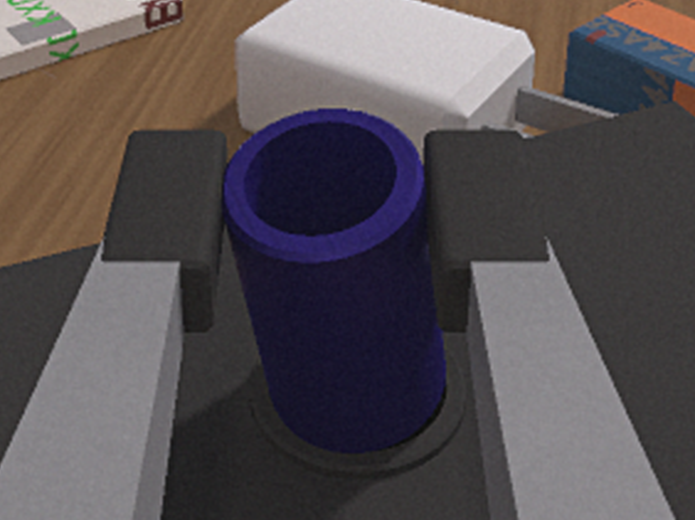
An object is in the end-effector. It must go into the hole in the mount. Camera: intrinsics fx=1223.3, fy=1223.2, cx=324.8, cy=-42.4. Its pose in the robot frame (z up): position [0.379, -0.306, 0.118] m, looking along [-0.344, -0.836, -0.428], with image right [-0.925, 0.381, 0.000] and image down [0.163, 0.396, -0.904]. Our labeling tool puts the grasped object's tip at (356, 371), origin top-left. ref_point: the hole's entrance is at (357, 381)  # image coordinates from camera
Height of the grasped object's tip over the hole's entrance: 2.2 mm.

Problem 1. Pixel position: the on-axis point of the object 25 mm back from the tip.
(325, 204)
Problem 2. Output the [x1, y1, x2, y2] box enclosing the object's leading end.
[269, 298, 445, 453]
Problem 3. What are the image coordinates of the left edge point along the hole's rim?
(268, 379)
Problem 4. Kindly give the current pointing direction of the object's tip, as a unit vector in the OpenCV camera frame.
[0.13, 0.80, 0.59]
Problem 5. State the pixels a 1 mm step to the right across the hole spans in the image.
9.7
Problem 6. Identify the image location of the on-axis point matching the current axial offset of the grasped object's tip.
(357, 365)
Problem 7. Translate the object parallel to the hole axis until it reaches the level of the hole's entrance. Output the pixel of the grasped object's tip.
(356, 387)
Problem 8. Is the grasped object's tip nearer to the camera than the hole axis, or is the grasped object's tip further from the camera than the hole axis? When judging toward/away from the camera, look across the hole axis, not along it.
Nearer
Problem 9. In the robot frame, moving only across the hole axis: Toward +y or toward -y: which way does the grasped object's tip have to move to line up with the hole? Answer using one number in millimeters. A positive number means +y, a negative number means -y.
-0.7
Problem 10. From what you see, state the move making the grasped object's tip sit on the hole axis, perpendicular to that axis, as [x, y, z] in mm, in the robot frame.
[-0.4, -0.7, 0.0]
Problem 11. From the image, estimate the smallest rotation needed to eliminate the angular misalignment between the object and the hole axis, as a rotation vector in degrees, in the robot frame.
[7, -11, 0]
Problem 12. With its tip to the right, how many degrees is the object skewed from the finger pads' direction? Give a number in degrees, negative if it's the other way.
7.4
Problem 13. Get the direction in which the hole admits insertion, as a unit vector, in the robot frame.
[0.00, 0.00, -1.00]
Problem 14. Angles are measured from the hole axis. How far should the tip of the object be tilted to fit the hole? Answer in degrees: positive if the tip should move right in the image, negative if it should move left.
-7.0°
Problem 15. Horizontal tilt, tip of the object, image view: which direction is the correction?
Left
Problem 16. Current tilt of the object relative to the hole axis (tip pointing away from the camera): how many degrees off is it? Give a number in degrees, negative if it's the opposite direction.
11.4
